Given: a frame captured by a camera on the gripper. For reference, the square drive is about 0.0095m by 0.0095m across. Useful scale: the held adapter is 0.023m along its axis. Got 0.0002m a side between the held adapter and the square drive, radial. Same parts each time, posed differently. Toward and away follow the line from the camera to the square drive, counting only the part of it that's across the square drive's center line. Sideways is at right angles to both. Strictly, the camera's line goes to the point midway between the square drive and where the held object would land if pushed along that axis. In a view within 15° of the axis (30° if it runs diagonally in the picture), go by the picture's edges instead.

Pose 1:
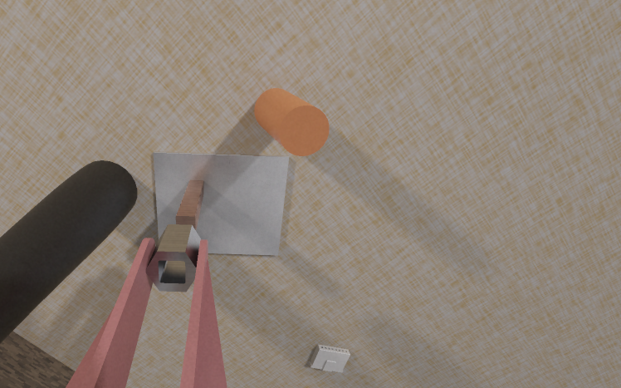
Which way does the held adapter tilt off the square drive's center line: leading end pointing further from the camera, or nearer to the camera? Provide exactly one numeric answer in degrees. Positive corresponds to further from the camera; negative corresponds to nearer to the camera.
0

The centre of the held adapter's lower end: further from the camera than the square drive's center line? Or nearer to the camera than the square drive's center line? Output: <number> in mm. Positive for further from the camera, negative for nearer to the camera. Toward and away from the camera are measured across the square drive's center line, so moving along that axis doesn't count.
0.0

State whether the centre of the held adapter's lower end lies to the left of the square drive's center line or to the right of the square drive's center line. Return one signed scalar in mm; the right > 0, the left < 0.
0.0
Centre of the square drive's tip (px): (185, 225)
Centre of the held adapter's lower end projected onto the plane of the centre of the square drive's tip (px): (185, 225)

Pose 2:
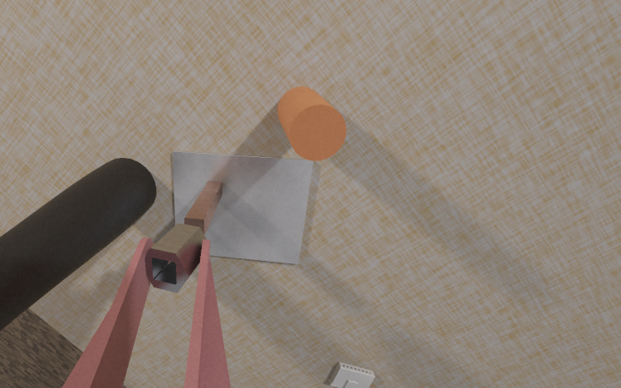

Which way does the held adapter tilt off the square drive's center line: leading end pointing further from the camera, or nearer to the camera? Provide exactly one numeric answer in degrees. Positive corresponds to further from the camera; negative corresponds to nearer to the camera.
-5

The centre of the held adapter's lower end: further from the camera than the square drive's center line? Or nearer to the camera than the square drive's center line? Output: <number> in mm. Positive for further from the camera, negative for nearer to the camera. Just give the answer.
0.7

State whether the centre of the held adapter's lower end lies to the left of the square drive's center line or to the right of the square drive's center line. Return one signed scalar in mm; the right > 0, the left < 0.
1.2
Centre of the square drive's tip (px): (194, 227)
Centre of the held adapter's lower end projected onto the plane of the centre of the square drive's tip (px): (196, 230)

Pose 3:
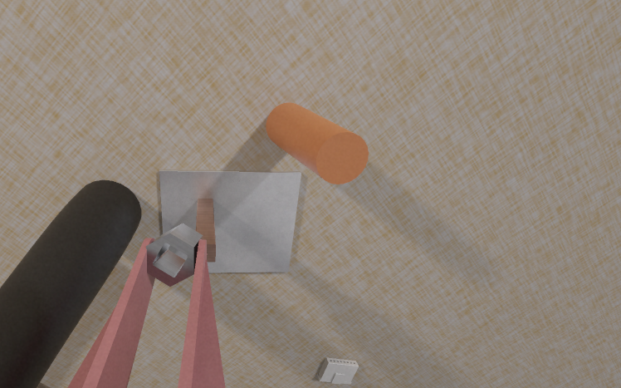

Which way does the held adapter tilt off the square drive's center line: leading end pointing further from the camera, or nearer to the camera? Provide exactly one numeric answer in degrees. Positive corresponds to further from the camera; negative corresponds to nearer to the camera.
16

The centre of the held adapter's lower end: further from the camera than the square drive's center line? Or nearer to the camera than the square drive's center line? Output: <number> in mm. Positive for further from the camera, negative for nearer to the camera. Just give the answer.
-5.0

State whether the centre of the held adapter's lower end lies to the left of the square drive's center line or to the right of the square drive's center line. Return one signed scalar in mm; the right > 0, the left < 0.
-10.1
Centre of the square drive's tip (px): (205, 253)
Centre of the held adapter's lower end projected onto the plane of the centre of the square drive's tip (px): (183, 242)

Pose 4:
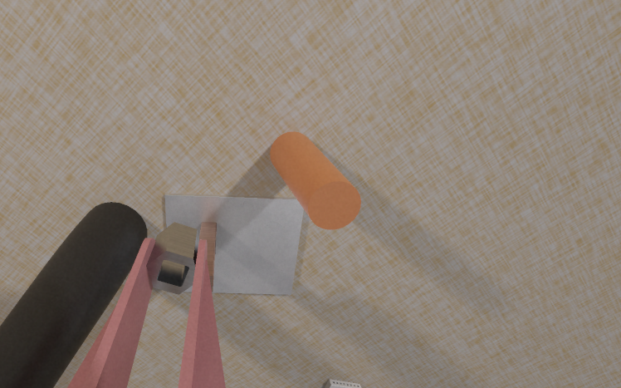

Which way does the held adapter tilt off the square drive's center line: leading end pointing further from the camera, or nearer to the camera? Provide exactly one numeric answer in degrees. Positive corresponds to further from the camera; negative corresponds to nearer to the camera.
-1

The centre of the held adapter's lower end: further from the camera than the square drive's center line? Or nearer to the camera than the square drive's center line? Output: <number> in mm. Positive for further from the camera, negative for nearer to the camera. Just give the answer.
-20.5

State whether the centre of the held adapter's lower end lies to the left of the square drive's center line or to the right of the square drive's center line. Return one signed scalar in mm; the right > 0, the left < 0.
-13.6
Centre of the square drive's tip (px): (202, 284)
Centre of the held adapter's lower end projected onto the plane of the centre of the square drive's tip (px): (179, 241)

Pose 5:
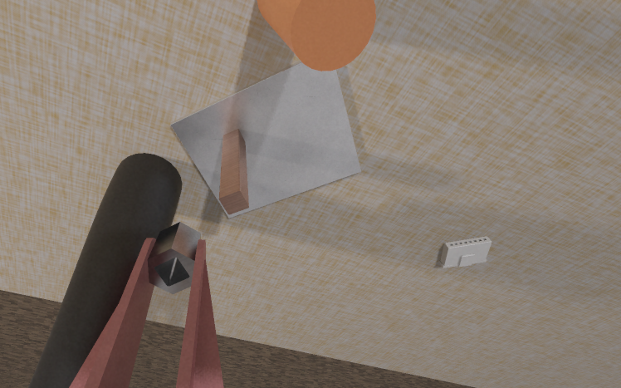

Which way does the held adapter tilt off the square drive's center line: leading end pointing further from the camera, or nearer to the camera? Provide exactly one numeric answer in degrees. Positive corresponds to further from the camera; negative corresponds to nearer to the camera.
16

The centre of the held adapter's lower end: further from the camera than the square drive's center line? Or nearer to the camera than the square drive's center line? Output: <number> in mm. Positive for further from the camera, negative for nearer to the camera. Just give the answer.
22.1

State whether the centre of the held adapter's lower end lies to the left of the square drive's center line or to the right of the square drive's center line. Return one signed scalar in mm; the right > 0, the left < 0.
-20.5
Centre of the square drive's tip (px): (234, 203)
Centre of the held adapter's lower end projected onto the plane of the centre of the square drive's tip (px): (181, 237)
